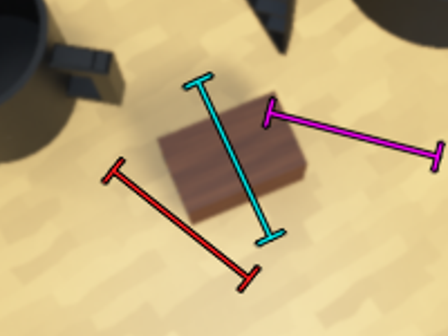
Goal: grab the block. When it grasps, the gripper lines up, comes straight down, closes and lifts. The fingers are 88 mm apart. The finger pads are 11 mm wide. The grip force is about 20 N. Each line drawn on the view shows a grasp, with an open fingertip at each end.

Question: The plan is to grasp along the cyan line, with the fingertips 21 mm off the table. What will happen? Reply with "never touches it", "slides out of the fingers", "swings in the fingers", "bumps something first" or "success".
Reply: success
